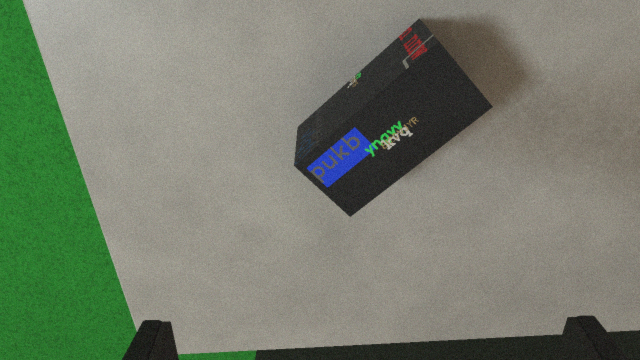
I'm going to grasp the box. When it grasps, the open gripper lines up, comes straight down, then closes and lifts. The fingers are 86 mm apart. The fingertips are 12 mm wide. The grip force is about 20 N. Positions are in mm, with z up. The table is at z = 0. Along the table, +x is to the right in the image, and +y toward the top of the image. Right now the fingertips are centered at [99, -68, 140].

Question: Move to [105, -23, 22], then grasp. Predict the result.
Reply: A finger catches its edge, and pushes it aside.

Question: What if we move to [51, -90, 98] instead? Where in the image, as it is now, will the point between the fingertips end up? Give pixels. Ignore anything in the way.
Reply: [202, 284]

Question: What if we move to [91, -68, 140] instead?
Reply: [331, 338]

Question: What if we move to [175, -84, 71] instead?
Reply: [559, 220]

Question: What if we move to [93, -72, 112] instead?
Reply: [337, 269]

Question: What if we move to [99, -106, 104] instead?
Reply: [352, 334]
